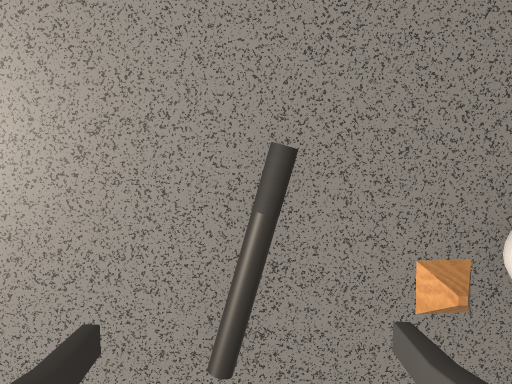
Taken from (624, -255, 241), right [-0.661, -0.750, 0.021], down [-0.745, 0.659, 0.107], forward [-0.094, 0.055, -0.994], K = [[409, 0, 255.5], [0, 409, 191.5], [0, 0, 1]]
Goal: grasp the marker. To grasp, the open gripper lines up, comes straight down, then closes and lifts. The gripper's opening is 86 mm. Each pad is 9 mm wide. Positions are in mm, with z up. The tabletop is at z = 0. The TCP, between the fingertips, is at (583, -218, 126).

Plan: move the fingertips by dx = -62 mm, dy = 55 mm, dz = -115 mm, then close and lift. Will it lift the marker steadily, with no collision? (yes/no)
no

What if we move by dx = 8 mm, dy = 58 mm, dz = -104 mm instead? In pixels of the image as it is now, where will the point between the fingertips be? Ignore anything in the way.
(159, 307)

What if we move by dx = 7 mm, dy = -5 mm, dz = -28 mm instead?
(245, 280)

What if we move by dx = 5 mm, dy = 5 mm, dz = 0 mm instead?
(222, 336)

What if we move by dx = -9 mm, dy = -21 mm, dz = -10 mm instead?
(315, 302)
